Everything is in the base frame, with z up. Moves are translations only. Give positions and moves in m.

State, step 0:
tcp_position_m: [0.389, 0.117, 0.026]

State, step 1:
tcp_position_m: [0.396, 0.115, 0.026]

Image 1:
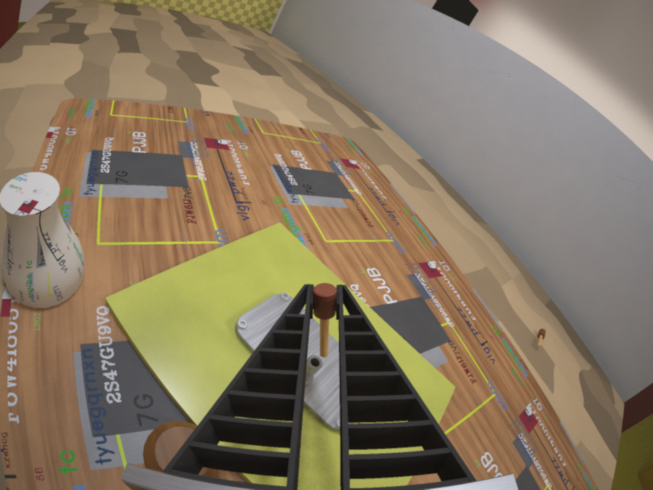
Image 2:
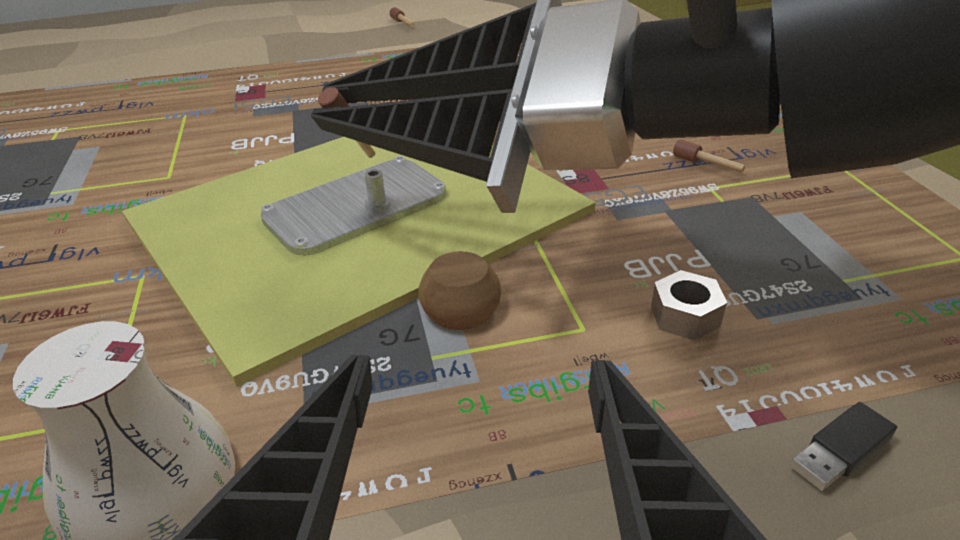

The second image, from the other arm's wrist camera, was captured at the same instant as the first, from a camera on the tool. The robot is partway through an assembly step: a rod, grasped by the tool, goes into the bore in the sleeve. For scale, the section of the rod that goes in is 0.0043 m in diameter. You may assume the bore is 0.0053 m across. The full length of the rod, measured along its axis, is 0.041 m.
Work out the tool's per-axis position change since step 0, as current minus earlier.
[0.007, -0.002, 0.000]

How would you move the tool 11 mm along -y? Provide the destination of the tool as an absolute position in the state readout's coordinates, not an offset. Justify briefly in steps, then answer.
Now at [0.396, 0.115, 0.026]
Move by [0.000, -0.011, 0.000]
x: 0.396 + 0.000 = 0.396
y: 0.115 - 0.011 = 0.104
z: 0.026 + 0.000 = 0.026
So: [0.396, 0.104, 0.026]

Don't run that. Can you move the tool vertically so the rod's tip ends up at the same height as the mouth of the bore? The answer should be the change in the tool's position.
[0.000, 0.000, -0.010]
